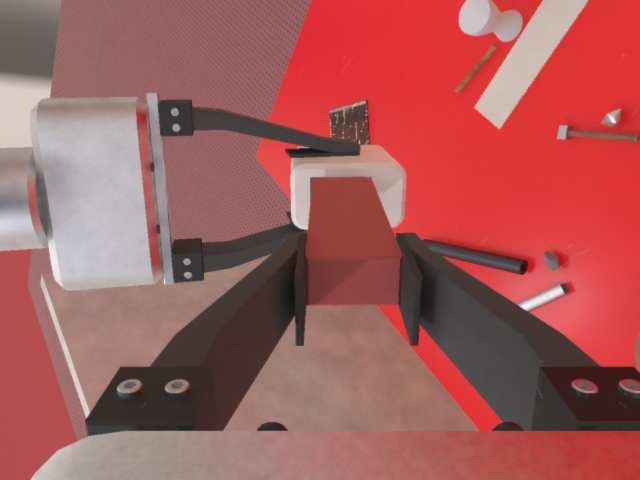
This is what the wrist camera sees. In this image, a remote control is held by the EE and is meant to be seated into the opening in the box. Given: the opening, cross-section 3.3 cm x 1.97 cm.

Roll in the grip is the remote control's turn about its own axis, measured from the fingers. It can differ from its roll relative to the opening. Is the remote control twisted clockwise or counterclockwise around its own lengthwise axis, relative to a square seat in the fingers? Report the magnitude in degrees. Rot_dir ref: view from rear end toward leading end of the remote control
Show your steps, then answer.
Across its leading end, its midline runs from (314, 193) to (369, 193)
Square in the fingers, that would run from (314, 193) to (369, 193)
So it's rolled about 0°
Final answer: 0°

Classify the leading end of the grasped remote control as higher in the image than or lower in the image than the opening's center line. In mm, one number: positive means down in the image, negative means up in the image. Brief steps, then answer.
Leading end at (341, 193), opening at (340, 195)
Gap along the axis ≈ 6.6 mm
Pushed straight in, it lands at (340, 190)
Its miss has a component of 4.4 px up in the image
Scale that way ≈ 1.83 px/mm
Offset = 4.4 / 1.83 = 2.4 mm
Final answer: -2.4
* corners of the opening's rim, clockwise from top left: (309, 177), (371, 176), (371, 212), (310, 213)
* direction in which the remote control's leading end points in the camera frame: [0.01, -0.31, 0.95]
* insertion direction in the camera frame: [-0.04, -0.30, 0.95]
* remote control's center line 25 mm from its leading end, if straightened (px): (345, 205)
